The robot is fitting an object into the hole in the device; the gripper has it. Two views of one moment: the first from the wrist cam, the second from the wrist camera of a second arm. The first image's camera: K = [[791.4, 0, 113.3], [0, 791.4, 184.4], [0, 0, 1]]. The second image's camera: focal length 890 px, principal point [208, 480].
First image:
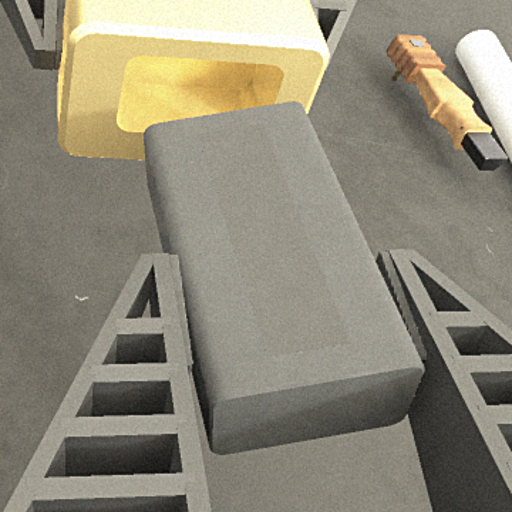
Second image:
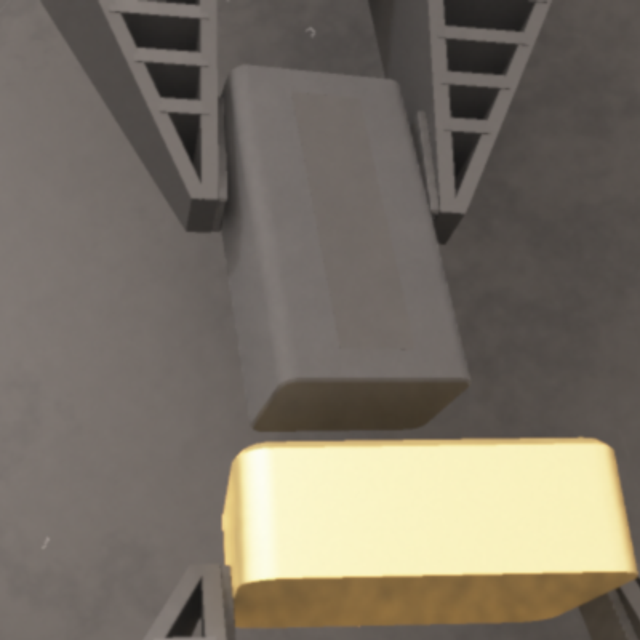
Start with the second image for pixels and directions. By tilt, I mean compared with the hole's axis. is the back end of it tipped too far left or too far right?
left

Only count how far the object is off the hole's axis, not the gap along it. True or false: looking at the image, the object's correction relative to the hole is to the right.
True

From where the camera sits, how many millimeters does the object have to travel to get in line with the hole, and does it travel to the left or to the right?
3.9 mm, to the right

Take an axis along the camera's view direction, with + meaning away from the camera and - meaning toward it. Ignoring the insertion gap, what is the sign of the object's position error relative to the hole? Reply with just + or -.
+
